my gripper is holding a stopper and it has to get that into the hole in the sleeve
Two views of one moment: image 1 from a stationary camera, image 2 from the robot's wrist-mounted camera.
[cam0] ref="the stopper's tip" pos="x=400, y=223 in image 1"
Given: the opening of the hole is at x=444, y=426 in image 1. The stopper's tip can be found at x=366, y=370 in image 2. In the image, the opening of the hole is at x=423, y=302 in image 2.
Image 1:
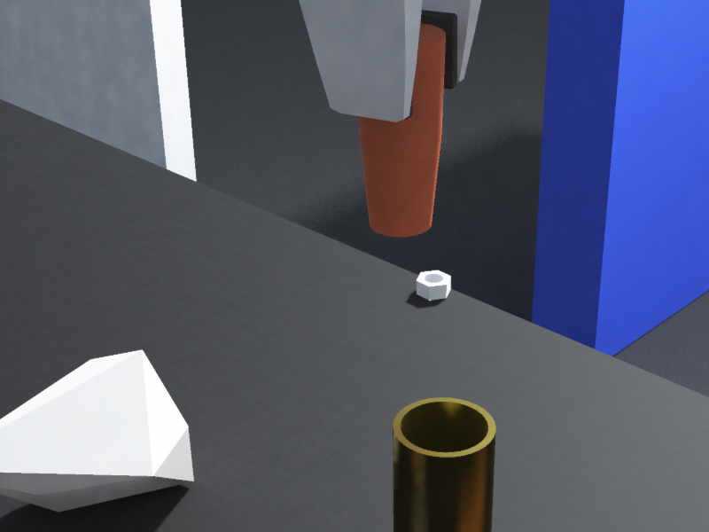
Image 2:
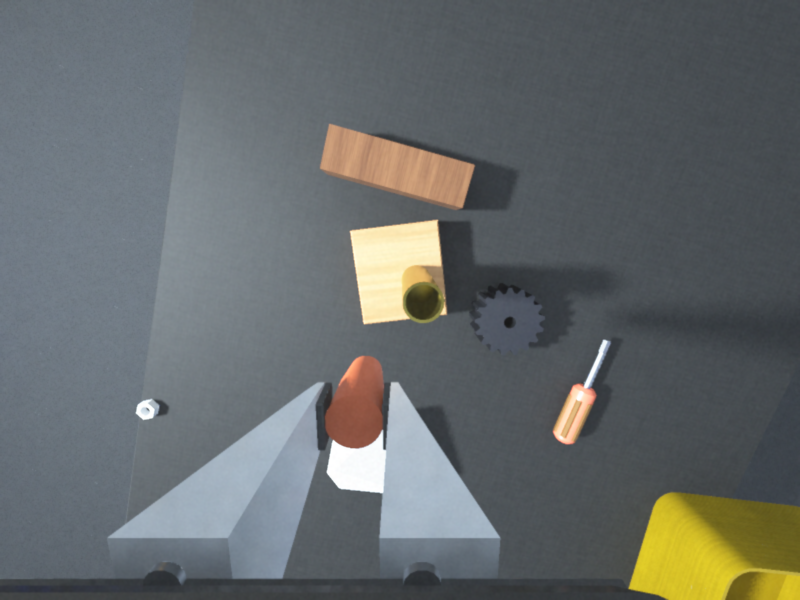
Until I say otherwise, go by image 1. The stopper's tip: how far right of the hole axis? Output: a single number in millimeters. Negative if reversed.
-9.3

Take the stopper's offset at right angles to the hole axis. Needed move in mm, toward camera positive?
33.2 mm

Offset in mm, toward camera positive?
-33.2 mm
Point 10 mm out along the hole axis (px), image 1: x=445, y=383
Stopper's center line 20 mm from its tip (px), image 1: x=400, y=135
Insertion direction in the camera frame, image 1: [0.02, 0.89, 0.46]
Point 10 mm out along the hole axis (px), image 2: x=424, y=306
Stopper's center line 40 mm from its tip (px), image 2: x=354, y=420
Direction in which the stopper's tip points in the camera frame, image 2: [0.00, -0.19, 0.98]
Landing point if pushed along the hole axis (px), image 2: x=371, y=348
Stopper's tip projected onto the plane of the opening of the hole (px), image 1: x=400, y=339

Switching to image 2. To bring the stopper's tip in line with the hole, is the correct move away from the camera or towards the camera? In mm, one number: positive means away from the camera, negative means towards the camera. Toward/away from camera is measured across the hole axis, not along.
-24.0
